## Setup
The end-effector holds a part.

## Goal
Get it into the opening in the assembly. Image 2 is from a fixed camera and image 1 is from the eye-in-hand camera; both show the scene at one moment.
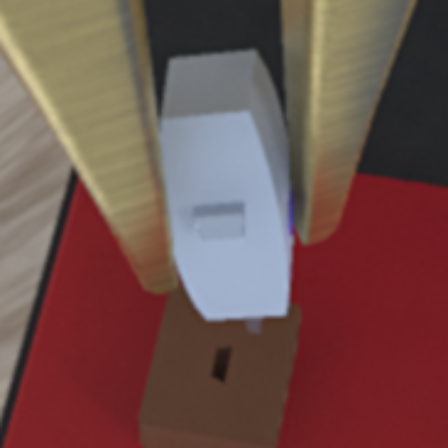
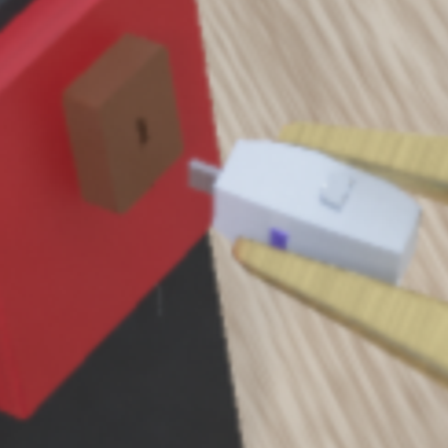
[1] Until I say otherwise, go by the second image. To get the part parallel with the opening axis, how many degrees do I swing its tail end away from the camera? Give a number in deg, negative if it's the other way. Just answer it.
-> -17
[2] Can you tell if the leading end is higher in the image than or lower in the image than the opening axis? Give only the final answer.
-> Lower
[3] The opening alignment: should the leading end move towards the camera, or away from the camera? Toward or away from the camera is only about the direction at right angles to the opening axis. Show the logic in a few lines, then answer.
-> The second image: leading end at (190, 171), opening at (142, 131)
The first image: leading end at (255, 320), opening at (221, 363)
Let g be the gap along the axis, d the offset away from the second image's camera, and s the offset downward in the second image
s ≈ 2.8 mm
In the second image it looks 7.5 mm out along the axis: 0.85 g + 0.52 d = 7.5
In the first image it looks 3.5 mm across the axis (right is positive): -0.55 d + 0.83 s = 3.5
Solving: g = 10.1 mm, d = -2.1 mm
Final answer: Away
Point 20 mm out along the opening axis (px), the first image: (223, 266)
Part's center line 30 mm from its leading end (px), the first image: (209, 91)
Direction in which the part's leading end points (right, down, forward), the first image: [0.20, 0.63, 0.75]
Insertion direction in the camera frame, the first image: [0.04, 0.42, 0.90]
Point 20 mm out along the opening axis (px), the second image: (267, 177)
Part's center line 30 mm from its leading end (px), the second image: (403, 248)
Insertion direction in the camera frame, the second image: [-0.87, -0.38, 0.32]
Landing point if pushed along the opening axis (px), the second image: (127, 147)
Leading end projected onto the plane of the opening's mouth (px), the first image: (252, 366)
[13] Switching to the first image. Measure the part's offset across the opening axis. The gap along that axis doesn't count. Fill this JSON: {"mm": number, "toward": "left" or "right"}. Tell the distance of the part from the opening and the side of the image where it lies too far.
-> {"mm": 3.5, "toward": "right"}
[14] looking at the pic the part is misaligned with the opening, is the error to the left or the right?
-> to the right
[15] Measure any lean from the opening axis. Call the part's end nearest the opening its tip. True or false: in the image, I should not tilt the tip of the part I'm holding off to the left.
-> False
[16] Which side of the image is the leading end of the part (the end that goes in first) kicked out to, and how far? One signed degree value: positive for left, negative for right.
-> -10°
